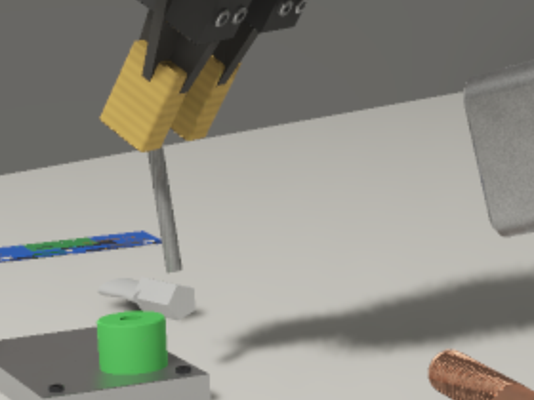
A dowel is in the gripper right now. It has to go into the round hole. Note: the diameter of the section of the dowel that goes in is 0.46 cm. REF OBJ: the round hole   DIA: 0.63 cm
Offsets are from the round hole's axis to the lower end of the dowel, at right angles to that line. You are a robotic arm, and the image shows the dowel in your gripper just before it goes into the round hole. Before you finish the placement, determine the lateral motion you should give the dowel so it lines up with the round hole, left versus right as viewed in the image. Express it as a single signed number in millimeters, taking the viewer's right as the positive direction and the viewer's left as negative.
-13.1 mm

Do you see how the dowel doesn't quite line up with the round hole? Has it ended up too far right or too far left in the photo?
It's ended up too far right.

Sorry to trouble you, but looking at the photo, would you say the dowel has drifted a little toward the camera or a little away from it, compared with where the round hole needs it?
away

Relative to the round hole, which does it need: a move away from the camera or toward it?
toward

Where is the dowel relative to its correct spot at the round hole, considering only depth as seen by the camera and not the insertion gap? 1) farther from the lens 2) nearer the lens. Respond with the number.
1

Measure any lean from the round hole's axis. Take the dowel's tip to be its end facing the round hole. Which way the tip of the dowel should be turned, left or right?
It should be turned to the left.

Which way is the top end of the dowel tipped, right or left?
It's tipped left.

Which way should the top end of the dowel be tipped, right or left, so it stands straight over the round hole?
It should be tipped right.
